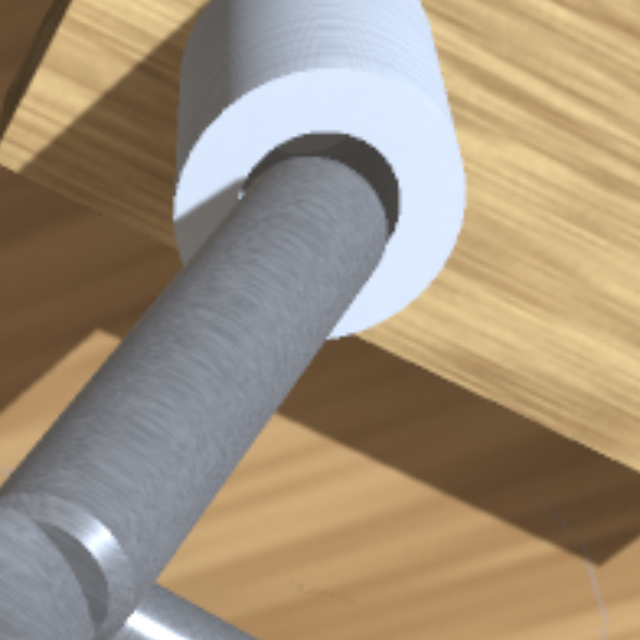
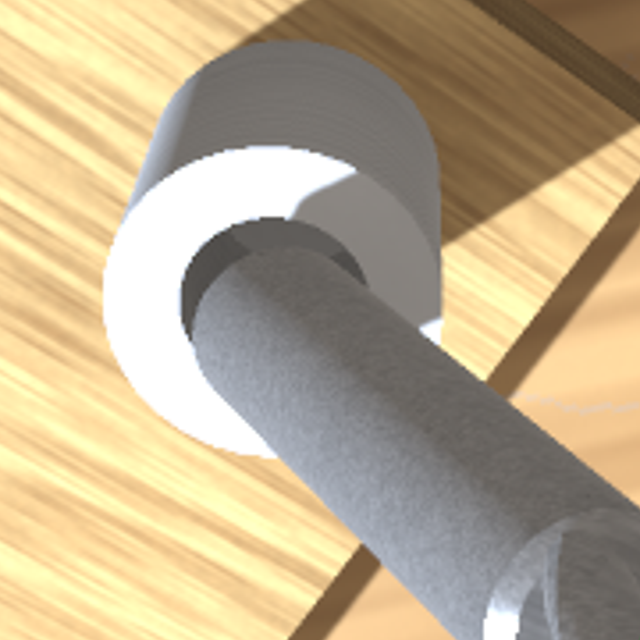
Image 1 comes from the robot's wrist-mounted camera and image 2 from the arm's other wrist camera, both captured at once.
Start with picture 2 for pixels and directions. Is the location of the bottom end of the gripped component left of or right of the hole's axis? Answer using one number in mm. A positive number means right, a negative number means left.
0

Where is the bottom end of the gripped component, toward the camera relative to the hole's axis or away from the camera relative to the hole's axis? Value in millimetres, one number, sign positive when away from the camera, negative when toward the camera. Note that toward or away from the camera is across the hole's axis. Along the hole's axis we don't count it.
0

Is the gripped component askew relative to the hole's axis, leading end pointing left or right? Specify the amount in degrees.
left, 20°

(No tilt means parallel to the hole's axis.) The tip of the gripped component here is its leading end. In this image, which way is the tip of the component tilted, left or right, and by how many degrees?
Left, 20 degrees

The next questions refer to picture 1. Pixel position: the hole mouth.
x=317, y=210

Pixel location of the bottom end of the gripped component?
x=317, y=222

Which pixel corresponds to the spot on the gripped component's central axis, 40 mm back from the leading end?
x=65, y=549

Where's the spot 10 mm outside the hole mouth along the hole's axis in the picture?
x=323, y=272

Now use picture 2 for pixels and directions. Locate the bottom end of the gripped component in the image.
x=274, y=325

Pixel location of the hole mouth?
x=275, y=305

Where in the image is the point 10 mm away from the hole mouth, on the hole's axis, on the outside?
x=266, y=365

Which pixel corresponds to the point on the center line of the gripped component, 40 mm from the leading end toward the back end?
x=569, y=593

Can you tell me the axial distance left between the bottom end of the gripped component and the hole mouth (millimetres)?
3 mm

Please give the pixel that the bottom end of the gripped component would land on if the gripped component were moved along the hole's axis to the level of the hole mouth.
x=277, y=310

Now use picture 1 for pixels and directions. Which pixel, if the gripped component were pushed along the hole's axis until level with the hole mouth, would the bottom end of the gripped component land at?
x=316, y=206

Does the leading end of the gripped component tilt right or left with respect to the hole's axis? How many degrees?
right, 21°

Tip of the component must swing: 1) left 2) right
1
